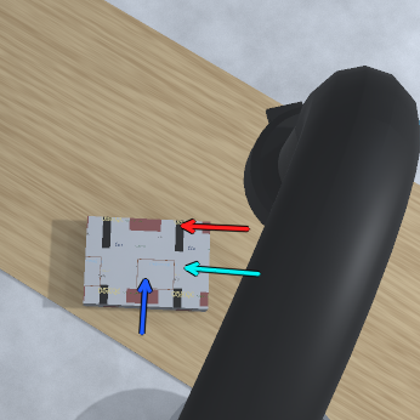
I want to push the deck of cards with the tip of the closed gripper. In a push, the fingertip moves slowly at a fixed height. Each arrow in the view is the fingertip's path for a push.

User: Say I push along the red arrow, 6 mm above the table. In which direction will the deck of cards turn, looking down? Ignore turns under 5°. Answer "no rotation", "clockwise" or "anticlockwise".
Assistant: anticlockwise
